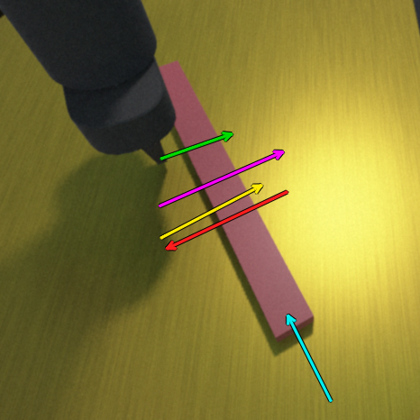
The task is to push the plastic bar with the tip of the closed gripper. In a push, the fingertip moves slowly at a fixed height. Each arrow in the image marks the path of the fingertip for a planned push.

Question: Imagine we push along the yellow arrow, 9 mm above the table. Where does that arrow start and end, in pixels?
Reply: From (161, 237) to (261, 185)

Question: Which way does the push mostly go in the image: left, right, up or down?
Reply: right

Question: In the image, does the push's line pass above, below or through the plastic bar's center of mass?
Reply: Below it

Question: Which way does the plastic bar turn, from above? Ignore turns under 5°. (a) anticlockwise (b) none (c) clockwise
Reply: a
